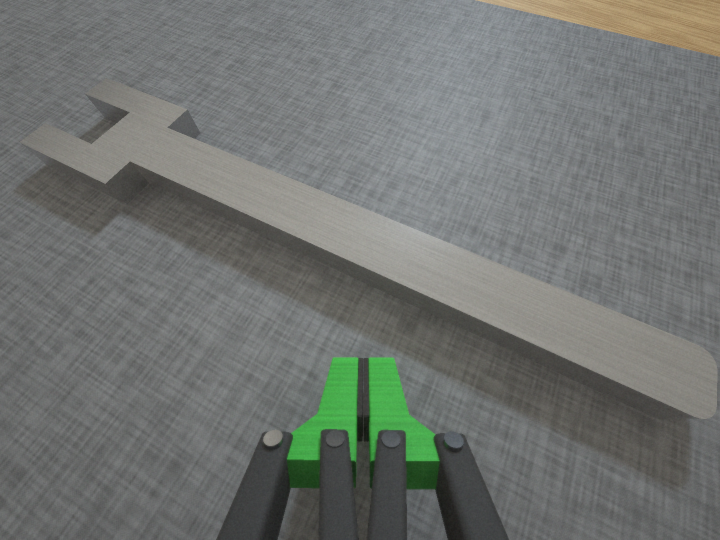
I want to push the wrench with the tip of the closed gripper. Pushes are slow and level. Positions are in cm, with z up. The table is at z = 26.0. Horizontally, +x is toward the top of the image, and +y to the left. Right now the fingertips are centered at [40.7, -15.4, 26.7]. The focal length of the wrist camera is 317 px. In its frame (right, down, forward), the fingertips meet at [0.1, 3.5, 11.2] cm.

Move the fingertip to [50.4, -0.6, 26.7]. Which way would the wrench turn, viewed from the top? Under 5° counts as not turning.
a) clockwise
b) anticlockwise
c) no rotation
c
